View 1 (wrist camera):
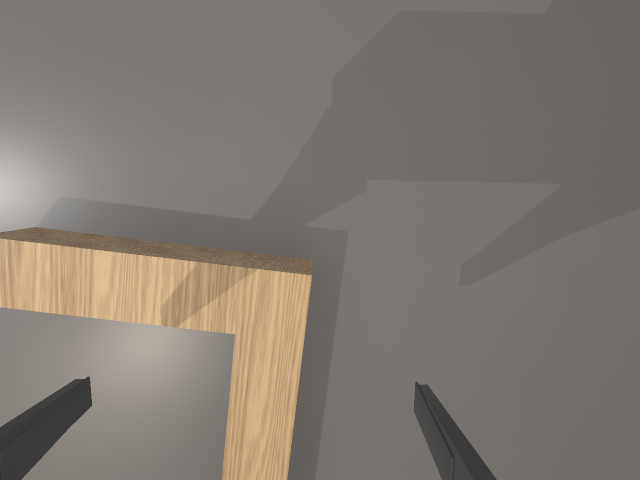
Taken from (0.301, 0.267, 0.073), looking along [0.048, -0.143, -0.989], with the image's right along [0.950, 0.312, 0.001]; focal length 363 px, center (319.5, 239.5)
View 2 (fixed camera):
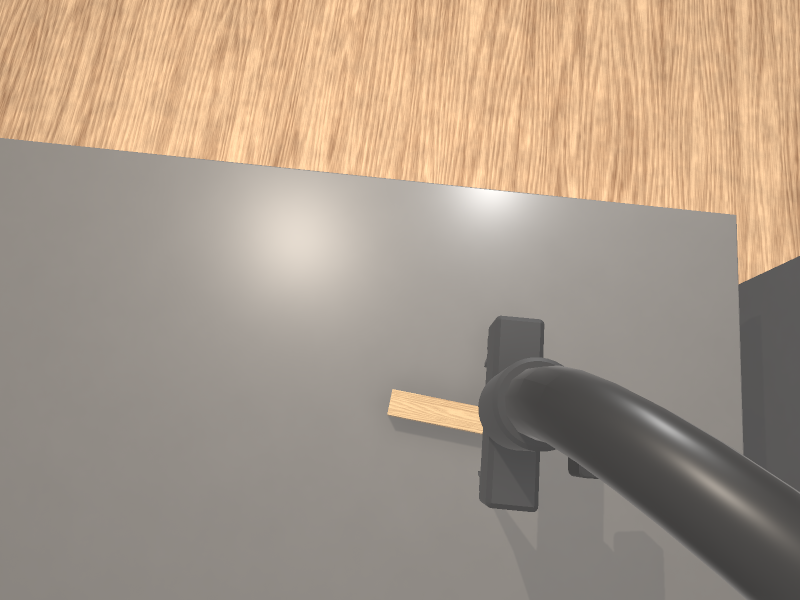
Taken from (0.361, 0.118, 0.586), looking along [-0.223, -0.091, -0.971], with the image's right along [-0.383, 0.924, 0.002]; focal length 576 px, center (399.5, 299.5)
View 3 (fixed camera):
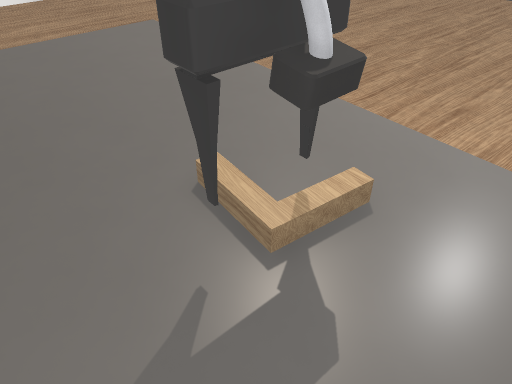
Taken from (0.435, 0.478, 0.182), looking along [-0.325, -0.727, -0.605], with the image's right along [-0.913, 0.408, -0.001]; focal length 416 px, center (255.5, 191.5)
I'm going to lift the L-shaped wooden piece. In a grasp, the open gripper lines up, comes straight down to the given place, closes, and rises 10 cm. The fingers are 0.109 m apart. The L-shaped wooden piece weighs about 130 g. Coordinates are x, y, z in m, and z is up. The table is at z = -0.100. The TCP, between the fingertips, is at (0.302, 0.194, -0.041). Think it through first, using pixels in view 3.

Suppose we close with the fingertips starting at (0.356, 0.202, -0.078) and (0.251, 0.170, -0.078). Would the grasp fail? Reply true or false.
Open fingertips: (212, 230) and (295, 183)
Their height above the table: 0.022 m
Way in: clear.
The fingers overlap it by 0.008 m from their tips.
Width at the pads: 0.029 m
Once gripped, the pads press on it about 5° from head-on.
Weight: about 130 g
Center of mass: (277, 199), 0.029 m horizontally from the middle of where it's gripped
The pads can hold that.
Answer: false
